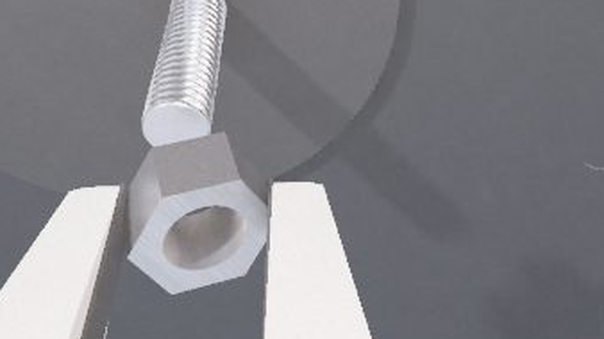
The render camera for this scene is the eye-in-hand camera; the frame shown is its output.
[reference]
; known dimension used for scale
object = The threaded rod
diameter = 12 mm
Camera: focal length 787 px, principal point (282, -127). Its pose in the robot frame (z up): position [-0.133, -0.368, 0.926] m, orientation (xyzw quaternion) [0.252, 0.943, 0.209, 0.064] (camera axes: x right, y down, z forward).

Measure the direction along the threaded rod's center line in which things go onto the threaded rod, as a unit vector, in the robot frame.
[0.00, 0.00, -1.00]

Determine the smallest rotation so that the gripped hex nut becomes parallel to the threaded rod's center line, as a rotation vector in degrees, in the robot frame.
[8, 16, 0]

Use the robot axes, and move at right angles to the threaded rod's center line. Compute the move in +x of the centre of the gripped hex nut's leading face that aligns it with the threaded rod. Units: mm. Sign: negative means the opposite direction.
4

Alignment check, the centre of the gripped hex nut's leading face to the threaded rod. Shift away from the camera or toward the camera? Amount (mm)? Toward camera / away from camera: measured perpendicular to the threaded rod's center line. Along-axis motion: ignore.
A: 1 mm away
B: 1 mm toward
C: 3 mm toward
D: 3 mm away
A

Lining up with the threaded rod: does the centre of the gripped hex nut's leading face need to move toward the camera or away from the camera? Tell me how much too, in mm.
away, 1 mm

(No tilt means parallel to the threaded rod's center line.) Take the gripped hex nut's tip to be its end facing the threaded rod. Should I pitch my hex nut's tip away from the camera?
No.

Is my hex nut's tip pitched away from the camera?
Yes.

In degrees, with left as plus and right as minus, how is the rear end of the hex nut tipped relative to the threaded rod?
-17°

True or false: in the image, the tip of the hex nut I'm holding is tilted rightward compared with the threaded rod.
False
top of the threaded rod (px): (175, 130)
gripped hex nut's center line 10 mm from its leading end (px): (204, 237)
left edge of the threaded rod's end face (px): (141, 125)
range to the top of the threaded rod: 14.1 cm
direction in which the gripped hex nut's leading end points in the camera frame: [-0.29, -0.39, 0.87]
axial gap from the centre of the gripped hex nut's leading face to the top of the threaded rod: 12 mm
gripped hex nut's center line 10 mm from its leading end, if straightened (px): (183, 240)
